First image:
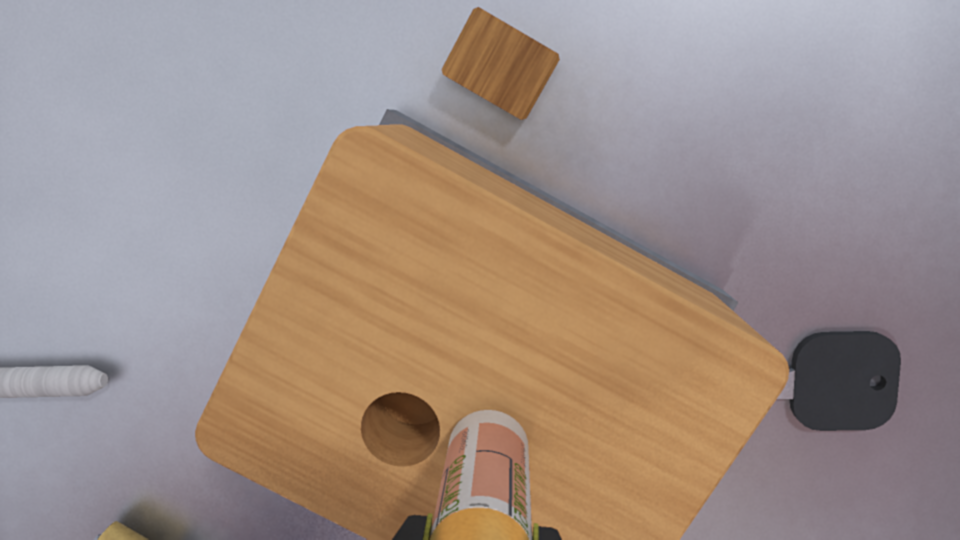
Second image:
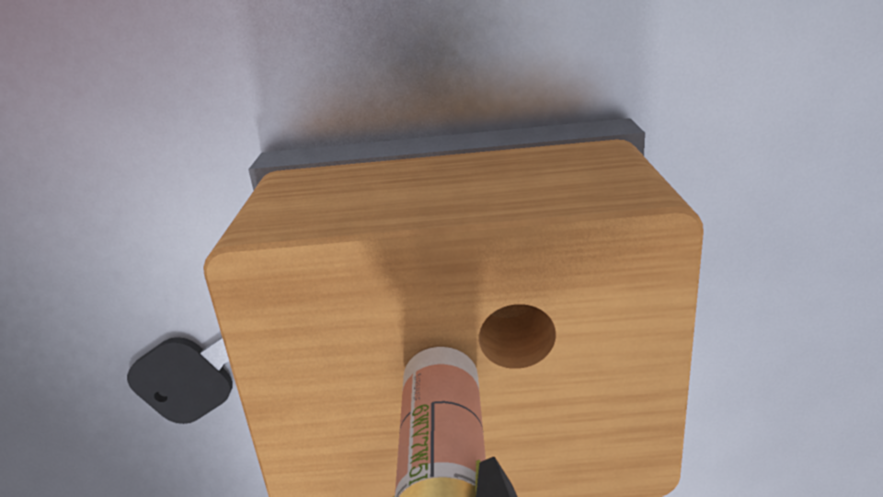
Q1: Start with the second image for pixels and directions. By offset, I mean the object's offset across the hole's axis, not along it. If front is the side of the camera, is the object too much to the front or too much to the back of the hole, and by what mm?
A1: Too much to the back, 6 mm.
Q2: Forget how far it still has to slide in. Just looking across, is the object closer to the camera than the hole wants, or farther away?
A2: farther away
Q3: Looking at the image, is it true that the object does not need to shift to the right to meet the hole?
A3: No
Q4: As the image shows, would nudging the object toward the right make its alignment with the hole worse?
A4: No
